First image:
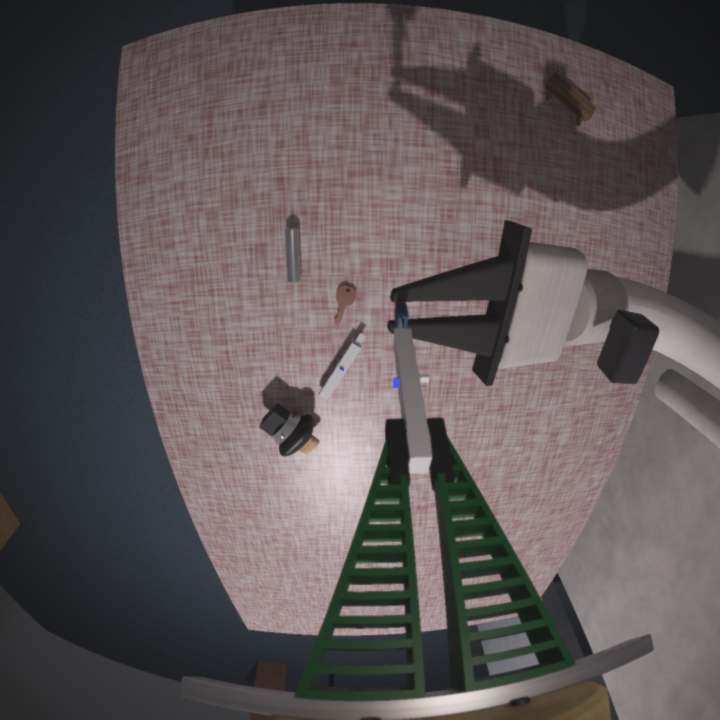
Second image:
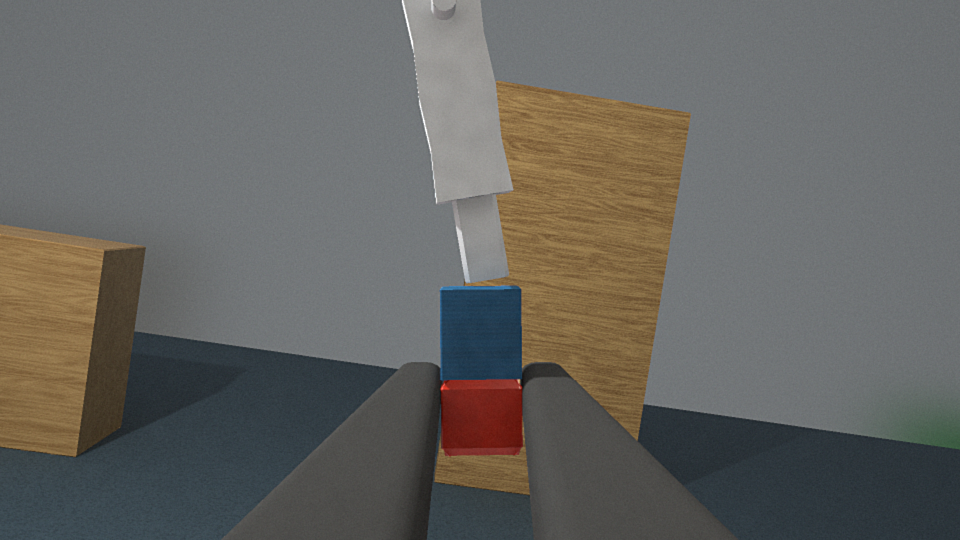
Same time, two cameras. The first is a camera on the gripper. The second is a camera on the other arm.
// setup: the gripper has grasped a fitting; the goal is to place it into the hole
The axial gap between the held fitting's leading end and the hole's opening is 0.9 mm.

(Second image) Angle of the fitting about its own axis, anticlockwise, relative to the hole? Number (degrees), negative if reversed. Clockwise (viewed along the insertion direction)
+2

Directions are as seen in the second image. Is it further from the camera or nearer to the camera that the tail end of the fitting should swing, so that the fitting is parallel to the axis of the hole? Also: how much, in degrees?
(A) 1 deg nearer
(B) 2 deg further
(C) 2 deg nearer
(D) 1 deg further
B

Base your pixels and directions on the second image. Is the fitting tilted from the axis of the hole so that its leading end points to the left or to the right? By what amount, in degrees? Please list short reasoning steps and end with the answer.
Leading end at (487, 279)
30 mm back along its center line: (453, 74)
If it were straight, that would be at (485, 73)
The difference has a component of 32.5 px to the left
At about 6.91 px/mm, that's 32.5 / 6.91 = 4.7 mm
Its tail end leans asin(4.7 / 30) = 9° that way, so its leading end points to the right
So: Right, 9 deg
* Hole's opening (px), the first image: (402, 324)
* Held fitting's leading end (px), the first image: (399, 322)
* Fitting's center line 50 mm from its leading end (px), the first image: (410, 399)
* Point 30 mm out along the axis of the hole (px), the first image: (407, 356)
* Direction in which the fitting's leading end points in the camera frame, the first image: [0.00, -0.66, 0.75]
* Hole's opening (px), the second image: (480, 286)
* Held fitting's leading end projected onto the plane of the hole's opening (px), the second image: (487, 285)
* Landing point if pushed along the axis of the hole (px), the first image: (399, 321)

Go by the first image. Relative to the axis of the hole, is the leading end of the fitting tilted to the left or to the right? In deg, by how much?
0 deg
